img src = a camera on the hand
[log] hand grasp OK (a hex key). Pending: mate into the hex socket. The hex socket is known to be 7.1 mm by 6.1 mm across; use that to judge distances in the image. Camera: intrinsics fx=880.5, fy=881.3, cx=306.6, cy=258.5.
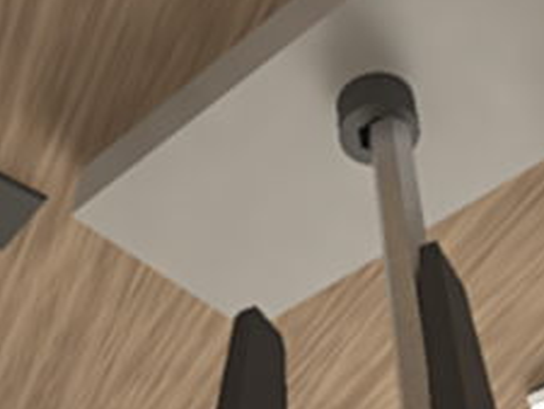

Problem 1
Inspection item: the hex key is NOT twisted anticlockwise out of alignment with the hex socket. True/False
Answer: True

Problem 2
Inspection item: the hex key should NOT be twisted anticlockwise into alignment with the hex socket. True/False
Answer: False
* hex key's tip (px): (388, 131)
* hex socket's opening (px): (379, 135)
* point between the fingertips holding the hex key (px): (347, 292)
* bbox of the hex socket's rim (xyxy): [357, 117, 401, 152]
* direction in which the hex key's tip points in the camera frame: [-0.02, -0.74, 0.68]

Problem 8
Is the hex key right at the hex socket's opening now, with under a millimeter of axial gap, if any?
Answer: yes
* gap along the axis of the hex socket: 0.2 mm
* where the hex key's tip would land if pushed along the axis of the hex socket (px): (388, 130)
